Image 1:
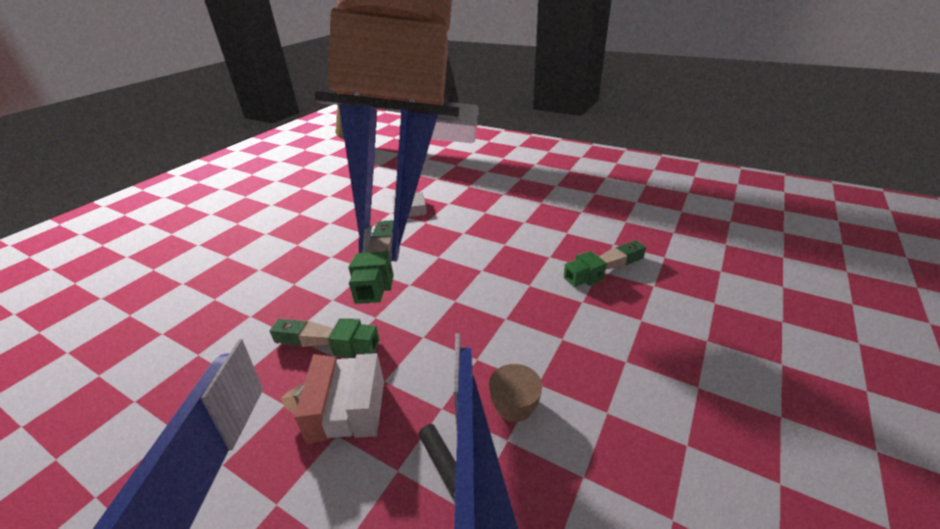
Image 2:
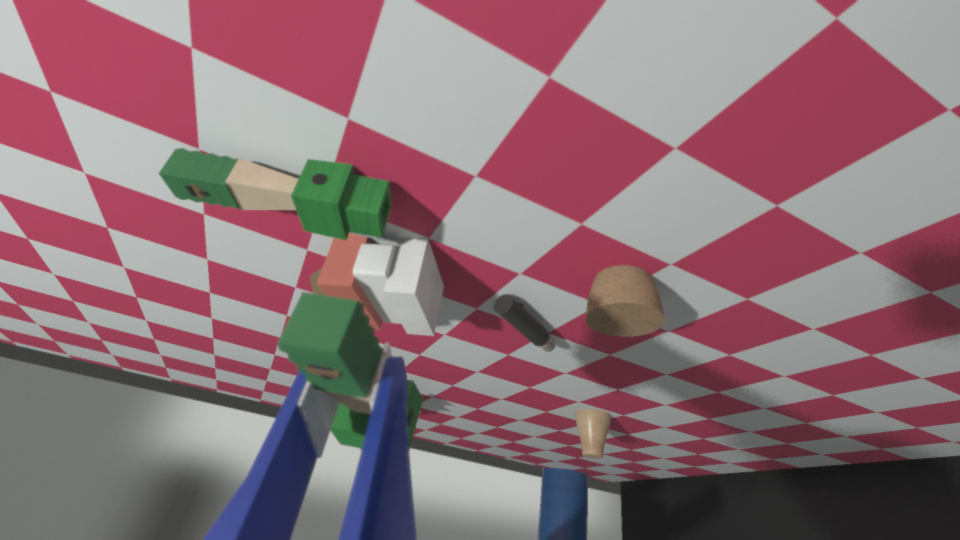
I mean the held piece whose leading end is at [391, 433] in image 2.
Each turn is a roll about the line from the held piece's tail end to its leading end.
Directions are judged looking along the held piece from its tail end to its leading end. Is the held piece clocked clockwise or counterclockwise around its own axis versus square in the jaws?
Clockwise
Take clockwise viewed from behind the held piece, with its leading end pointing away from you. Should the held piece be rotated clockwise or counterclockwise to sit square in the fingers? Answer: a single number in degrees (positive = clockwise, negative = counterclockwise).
-11
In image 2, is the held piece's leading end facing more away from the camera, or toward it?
Away
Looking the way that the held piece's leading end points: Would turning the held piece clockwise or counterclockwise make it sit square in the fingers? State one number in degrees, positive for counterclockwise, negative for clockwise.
11
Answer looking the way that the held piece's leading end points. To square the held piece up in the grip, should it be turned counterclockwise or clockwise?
Counterclockwise
